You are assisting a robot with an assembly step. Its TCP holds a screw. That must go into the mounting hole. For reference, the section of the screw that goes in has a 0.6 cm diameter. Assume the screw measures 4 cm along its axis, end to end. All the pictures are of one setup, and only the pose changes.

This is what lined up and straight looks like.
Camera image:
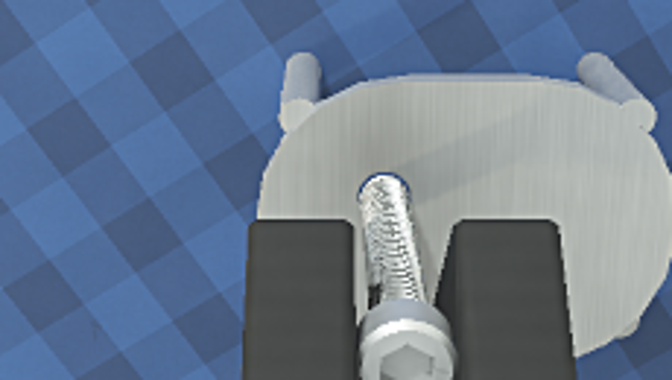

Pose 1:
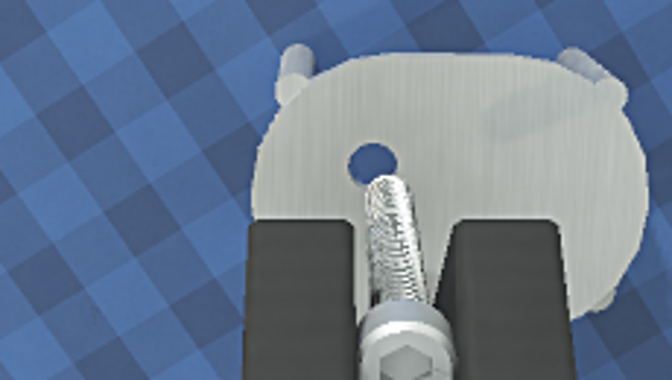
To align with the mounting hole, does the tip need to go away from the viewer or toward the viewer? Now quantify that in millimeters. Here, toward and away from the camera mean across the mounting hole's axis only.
1.3 mm toward
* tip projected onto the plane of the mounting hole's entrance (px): [384, 174]
